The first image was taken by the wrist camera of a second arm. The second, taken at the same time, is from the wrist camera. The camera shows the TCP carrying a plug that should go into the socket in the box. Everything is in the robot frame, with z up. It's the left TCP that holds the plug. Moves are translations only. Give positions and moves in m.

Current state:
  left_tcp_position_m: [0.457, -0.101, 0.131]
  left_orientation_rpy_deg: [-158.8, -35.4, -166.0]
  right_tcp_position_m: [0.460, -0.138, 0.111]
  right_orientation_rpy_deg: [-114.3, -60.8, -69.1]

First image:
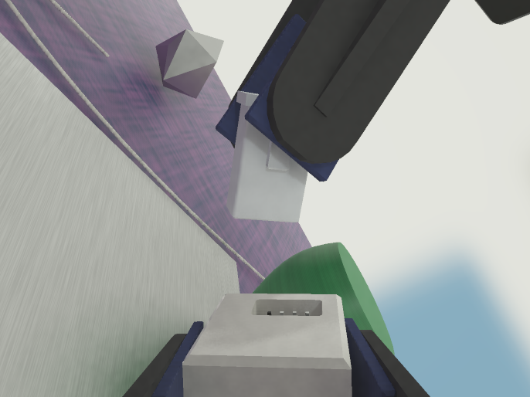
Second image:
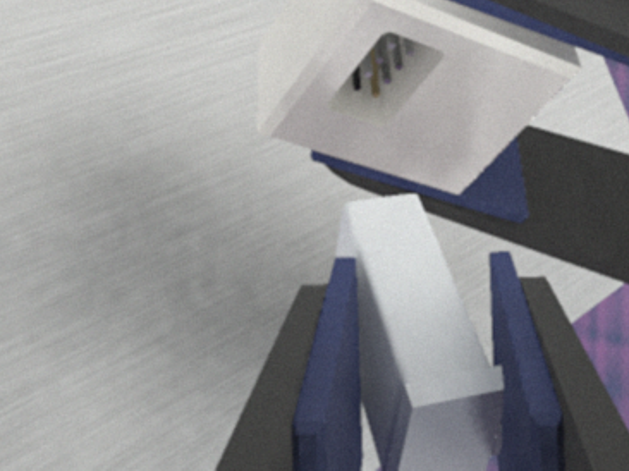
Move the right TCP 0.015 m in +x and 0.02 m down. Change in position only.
[0.015, 0.000, -0.020]
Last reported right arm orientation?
[-114.3, -60.8, -69.1]
